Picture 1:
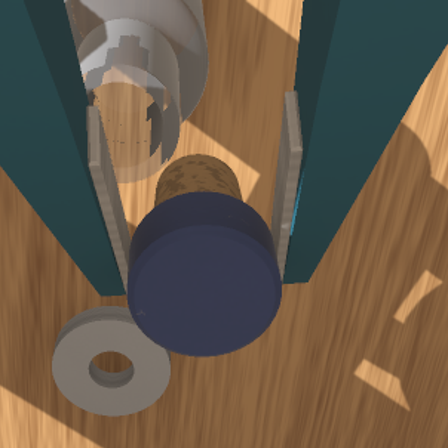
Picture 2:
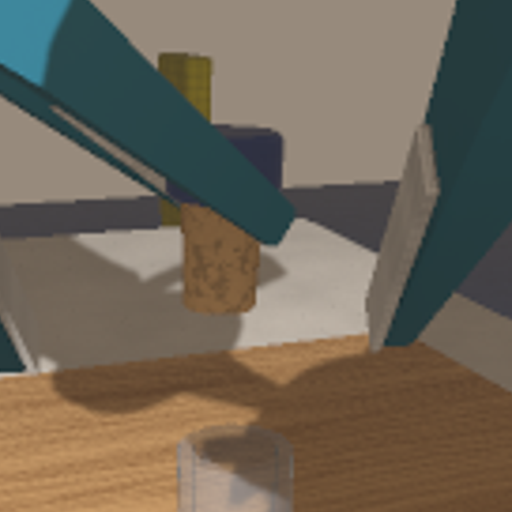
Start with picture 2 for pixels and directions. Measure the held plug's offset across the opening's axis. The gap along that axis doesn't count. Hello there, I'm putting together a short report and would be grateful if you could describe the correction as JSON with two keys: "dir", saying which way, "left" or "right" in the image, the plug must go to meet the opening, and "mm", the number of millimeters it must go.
{"dir": "right", "mm": 3.5}
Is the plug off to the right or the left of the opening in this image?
The left
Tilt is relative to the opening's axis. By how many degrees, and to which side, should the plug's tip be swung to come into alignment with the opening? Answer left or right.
2 degrees, right
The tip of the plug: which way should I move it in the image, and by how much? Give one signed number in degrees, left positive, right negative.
-2°
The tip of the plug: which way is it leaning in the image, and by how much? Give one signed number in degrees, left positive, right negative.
2°
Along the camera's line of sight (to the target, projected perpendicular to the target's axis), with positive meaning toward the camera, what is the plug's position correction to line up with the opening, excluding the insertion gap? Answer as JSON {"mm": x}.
{"mm": 13.1}
